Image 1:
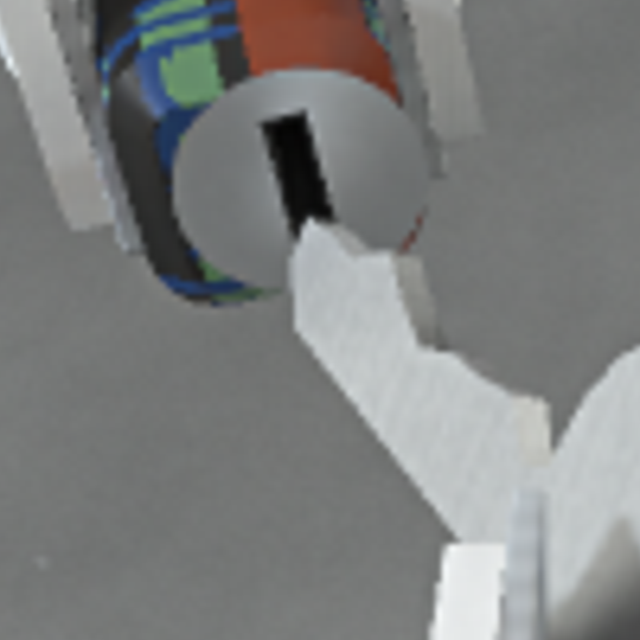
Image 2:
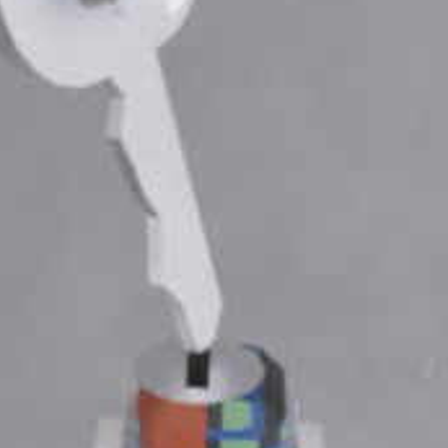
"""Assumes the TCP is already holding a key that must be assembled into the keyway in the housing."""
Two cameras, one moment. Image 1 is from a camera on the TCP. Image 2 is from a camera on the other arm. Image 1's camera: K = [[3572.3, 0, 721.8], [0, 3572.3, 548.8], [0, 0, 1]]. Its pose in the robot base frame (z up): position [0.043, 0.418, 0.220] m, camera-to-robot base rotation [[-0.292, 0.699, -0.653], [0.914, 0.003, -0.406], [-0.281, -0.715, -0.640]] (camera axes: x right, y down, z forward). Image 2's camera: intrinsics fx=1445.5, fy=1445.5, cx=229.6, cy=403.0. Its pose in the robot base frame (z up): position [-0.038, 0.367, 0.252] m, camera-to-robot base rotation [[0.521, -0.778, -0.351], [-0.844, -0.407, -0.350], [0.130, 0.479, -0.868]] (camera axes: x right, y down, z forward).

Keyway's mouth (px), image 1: [301, 182]
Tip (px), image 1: [315, 240]
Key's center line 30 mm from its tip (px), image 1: [535, 510]
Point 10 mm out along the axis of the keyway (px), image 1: [319, 277]
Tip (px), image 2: [199, 345]
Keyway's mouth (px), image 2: [198, 368]
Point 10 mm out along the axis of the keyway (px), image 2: [200, 284]
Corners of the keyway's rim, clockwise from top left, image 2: [187, 348], [211, 349], [209, 389], [184, 389]
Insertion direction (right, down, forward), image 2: [-0.04, 0.86, 0.52]
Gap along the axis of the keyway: 1.2 mm
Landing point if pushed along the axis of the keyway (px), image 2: [199, 355]
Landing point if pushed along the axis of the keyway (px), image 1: [313, 229]
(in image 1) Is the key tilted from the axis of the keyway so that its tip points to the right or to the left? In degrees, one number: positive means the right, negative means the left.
-15.3
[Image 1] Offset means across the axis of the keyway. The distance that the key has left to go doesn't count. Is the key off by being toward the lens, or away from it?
Away from the lens, 3.0 mm.
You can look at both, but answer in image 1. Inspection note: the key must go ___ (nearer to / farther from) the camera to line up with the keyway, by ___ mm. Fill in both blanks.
Nearer to, 3.0 mm
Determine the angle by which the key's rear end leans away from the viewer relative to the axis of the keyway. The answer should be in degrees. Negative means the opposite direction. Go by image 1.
-0.4
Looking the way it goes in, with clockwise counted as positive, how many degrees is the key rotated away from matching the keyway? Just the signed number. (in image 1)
+36.0
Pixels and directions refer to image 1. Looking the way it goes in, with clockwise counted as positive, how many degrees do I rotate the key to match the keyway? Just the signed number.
-36.0
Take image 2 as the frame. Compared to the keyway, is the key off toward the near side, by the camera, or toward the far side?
Toward the far side, 3.0 mm.
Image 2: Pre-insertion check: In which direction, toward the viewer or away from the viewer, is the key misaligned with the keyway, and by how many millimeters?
Away from the viewer, 3.0 mm
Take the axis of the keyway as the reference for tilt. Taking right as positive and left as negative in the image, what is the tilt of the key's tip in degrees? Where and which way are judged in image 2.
15.3°
